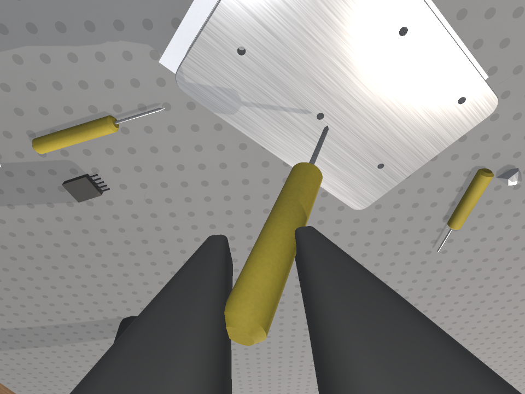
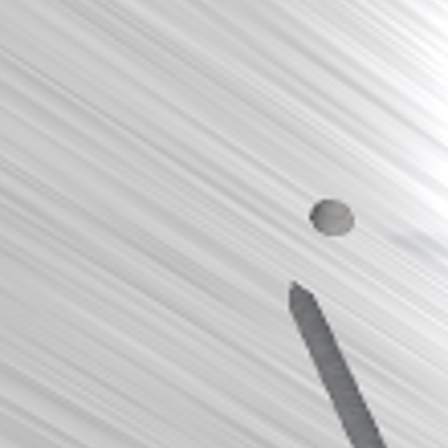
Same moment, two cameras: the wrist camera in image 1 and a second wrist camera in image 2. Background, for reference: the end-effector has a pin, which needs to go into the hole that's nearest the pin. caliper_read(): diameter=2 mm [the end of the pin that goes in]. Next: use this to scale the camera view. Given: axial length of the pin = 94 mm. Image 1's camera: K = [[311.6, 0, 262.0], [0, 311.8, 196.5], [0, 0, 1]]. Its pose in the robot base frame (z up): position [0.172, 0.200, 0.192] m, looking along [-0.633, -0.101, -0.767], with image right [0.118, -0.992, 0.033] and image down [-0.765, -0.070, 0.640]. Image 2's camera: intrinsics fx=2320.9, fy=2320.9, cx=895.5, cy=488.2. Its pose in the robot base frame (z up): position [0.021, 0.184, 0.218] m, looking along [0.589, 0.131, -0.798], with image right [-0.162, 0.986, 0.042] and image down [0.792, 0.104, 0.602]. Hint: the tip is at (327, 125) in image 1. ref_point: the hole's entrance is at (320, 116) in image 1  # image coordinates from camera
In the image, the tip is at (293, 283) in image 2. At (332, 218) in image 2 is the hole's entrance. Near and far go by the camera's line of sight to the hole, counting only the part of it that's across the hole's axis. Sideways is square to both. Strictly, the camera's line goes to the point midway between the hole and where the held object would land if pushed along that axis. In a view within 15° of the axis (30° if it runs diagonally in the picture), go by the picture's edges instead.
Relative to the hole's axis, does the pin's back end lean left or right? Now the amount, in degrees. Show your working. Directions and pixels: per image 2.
Tip at (293, 283)
10 mm back along its center line: (325, 352)
If it were straight, that would be at (269, 360)
The difference has a component of 51.3 px right
At about 14.99 px/mm, that's 51.3 / 14.99 = 3.4 mm
Its back end leans asin(3.4 / 10) = 20° that way, so its tip points left
Answer: Right, 20 degrees

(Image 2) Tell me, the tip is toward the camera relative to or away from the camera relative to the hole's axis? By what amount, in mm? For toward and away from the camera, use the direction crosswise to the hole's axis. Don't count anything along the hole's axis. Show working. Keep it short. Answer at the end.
Image 2: tip at (293, 283), hole at (332, 218)
Image 1: tip at (327, 125), hole at (320, 116)
Let g be the gap along the axis, d the offset away from image 2's camera, and s the offset to the right in image 2
s ≈ -1.3 mm
In image 2 it looks 5.3 mm out along the axis: 0.53 g + 0.85 d + 0.01 s = 5.3
In image 1 it looks 4.8 mm out along the axis: 0.47 g - 0.61 d - 0.63 s = 4.8
Solving: g = 9.2 mm, d = 0.5 mm
Answer: Away, 0.5 mm

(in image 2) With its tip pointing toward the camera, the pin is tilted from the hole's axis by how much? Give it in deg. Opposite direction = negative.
-9
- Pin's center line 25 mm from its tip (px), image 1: (314, 157)
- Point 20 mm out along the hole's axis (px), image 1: (329, 138)
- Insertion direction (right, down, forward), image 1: [-0.03, -0.64, 0.77]
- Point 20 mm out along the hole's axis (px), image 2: (288, 366)
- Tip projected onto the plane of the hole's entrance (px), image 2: (313, 218)
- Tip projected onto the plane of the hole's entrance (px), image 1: (323, 116)
